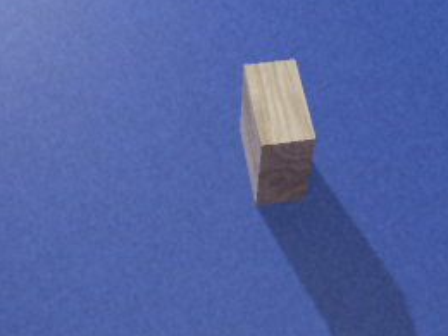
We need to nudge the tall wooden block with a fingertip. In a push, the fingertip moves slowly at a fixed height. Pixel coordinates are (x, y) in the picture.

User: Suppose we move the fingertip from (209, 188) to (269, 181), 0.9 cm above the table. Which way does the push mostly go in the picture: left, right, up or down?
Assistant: right

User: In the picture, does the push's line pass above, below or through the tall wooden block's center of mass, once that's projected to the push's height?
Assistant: Below it

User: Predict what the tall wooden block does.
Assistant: It slides, and turns counterclockwise by about 30° (seen from above).
